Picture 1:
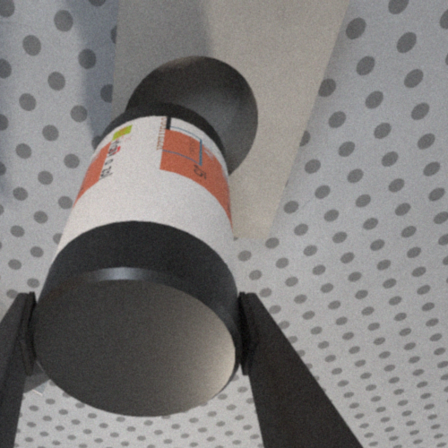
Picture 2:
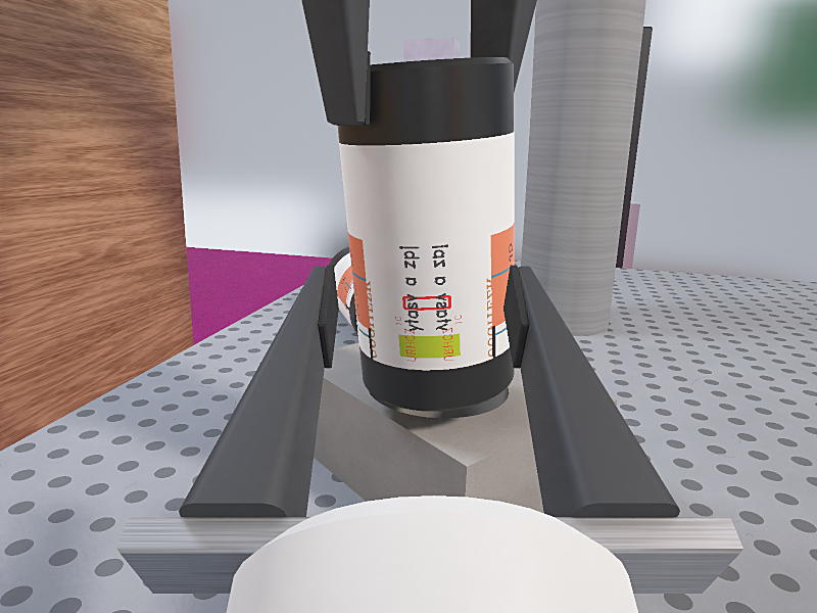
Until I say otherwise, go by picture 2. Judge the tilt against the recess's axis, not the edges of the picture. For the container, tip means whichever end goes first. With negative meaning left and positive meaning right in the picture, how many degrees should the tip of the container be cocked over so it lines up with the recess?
-5°
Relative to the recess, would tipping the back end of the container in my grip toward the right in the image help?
Yes
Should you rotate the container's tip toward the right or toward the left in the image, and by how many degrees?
Toward the left, 5°
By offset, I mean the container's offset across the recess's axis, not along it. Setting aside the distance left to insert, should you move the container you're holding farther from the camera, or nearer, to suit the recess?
Farther
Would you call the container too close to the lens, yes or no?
Yes
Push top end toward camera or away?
away
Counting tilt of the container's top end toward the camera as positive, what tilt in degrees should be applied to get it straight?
-5°
